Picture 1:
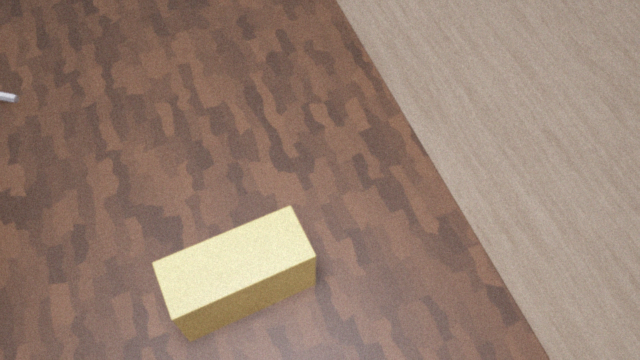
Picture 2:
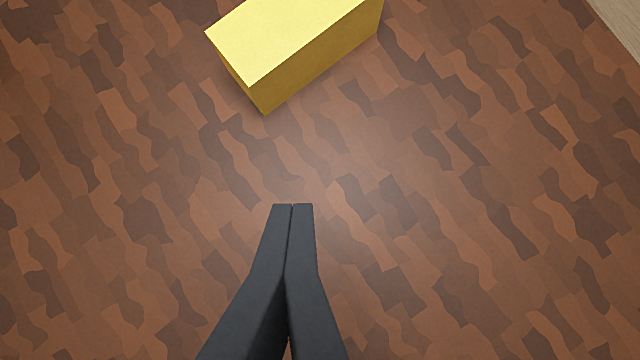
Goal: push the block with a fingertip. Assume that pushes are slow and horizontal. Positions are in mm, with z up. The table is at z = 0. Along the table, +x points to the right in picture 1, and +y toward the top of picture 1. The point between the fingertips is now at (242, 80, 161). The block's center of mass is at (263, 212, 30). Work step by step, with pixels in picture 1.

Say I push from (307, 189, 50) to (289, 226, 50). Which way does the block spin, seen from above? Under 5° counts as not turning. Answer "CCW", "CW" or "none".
Center of mass: (239, 274)
Path: (297, 296) to (273, 245)
Looking along the push, its line passes 29 mm right of the center of mass.
Pushing on the right turns it counterclockwise.
Answer: CCW
